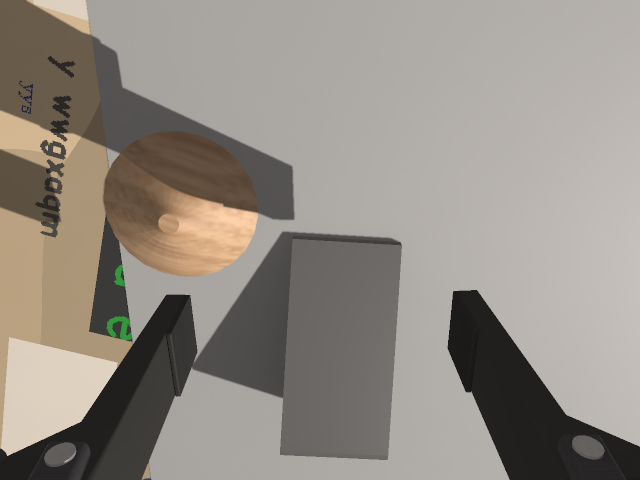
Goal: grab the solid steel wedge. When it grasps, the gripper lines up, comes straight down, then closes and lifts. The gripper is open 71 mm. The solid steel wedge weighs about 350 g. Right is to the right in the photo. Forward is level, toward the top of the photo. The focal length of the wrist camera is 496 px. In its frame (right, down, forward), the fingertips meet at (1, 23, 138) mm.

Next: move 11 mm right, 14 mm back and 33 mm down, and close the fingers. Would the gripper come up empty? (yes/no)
no

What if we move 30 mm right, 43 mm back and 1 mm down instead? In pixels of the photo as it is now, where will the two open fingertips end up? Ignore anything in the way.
(305, 439) and (531, 436)

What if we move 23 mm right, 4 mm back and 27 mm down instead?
(282, 291) and (497, 288)

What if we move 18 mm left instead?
(130, 323) and (386, 320)
